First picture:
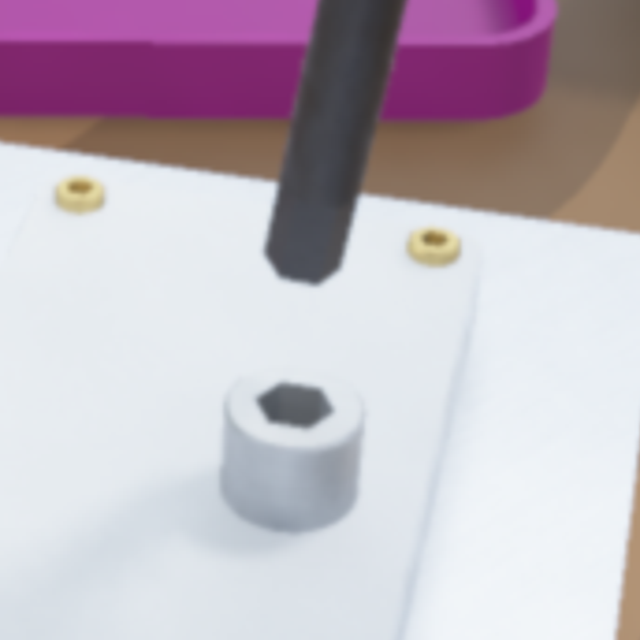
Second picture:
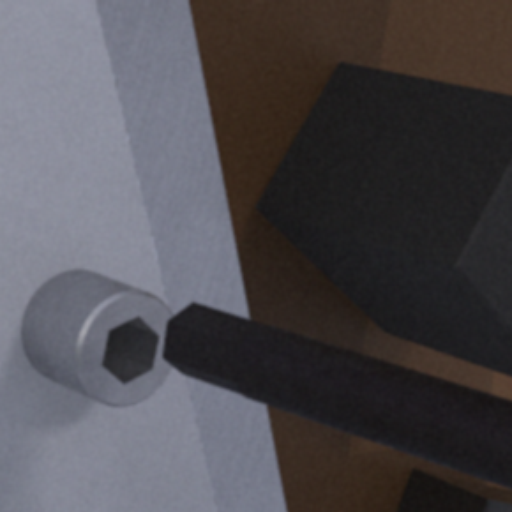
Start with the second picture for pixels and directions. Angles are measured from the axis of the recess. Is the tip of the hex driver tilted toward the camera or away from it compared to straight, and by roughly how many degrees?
Toward the camera, 8°
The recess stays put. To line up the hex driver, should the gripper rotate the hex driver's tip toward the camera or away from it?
Rotate the tip 8° away from the camera.
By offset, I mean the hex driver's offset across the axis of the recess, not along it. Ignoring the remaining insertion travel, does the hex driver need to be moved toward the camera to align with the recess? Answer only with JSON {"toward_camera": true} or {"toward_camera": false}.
{"toward_camera": false}
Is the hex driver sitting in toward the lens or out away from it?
in
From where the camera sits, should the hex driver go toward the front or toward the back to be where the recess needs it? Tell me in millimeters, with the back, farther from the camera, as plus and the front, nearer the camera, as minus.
+5 mm
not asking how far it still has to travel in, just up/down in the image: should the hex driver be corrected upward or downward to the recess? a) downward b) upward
a
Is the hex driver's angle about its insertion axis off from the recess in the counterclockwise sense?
Yes.
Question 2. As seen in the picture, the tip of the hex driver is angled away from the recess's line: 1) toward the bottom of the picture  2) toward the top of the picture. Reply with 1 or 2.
1
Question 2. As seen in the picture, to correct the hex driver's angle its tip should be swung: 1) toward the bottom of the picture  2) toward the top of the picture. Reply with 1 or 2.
2
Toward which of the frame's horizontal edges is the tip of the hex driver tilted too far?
Toward the bottom edge
